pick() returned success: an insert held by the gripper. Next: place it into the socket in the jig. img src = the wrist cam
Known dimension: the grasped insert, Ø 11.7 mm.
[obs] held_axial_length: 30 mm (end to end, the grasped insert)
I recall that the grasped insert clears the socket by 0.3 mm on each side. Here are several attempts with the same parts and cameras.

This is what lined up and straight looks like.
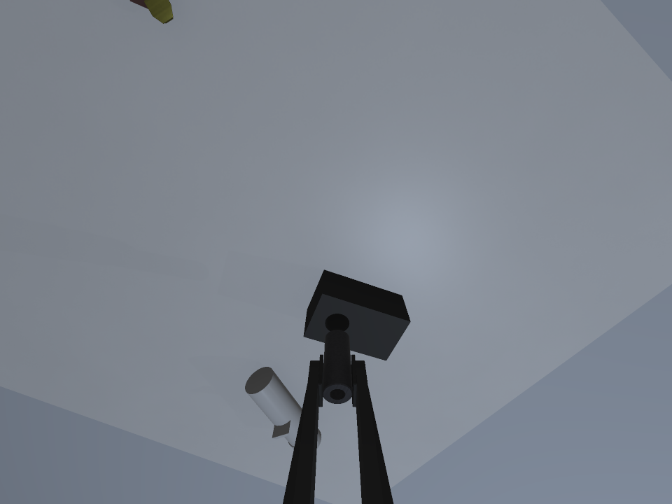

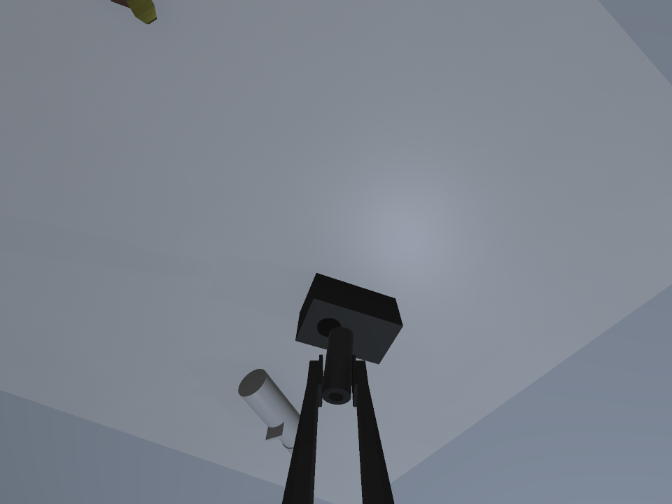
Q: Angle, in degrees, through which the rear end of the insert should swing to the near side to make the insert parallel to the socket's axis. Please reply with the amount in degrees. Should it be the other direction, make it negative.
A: 8

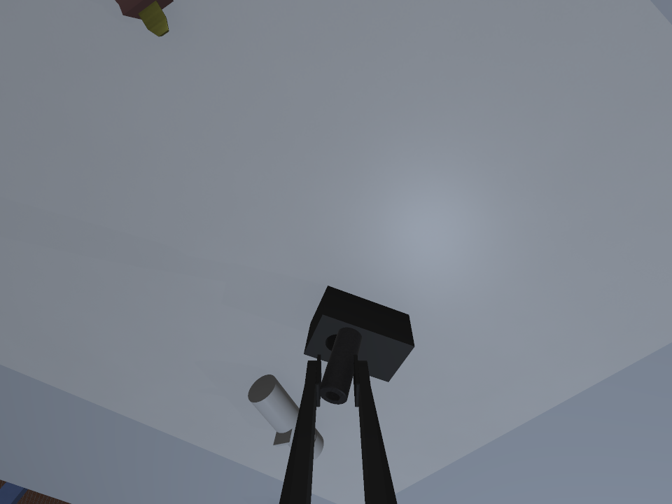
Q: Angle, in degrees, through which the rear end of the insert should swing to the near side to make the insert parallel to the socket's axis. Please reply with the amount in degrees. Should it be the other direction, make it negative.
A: 7

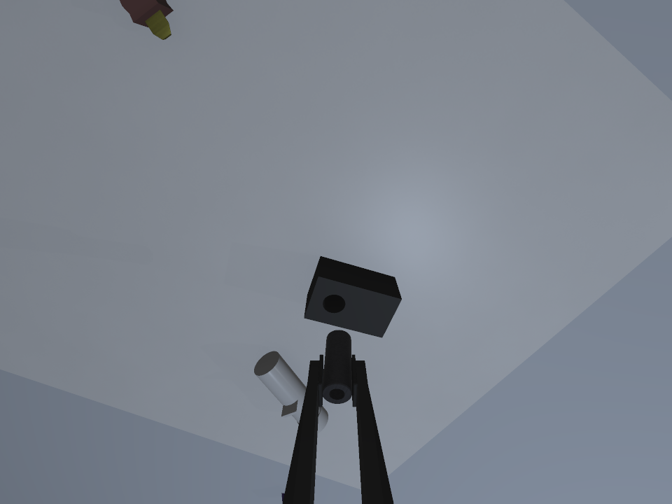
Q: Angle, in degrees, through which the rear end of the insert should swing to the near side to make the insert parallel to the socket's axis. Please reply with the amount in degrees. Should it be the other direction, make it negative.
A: 0

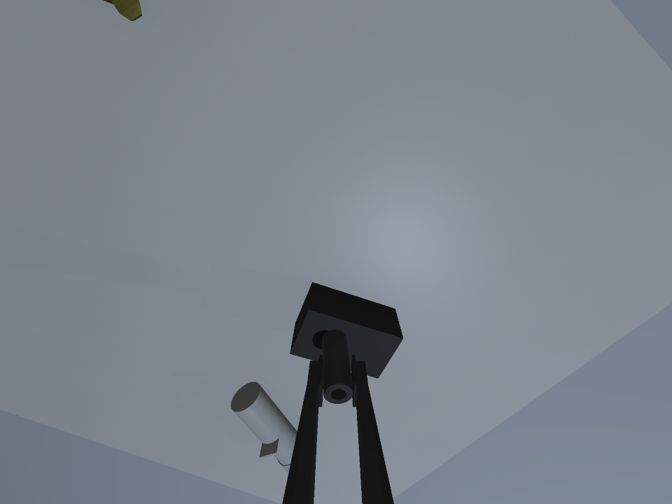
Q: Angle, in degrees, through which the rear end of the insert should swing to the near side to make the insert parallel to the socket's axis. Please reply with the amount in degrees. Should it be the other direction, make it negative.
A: 0

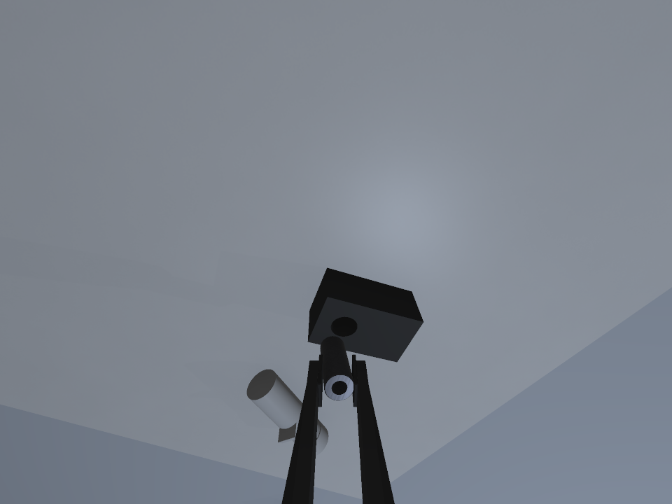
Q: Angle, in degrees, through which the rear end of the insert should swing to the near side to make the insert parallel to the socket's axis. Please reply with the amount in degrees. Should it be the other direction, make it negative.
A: -18
